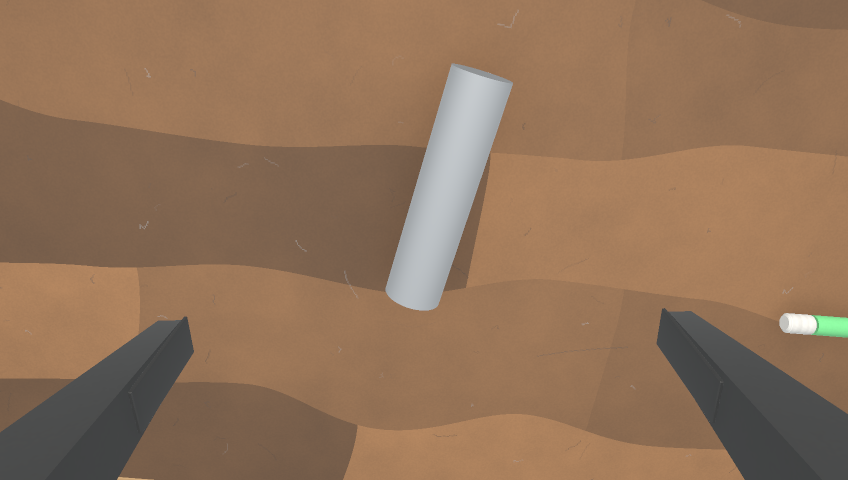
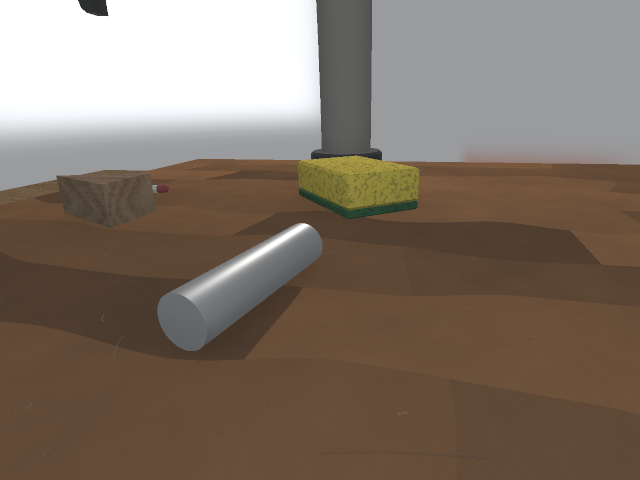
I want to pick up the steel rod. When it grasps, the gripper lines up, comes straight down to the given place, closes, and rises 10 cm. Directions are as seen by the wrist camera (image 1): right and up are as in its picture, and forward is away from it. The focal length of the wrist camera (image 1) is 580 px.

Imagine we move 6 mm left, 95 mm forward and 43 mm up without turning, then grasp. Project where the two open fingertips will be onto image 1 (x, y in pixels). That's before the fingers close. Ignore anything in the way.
(283, 168) and (533, 164)

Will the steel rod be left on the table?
No
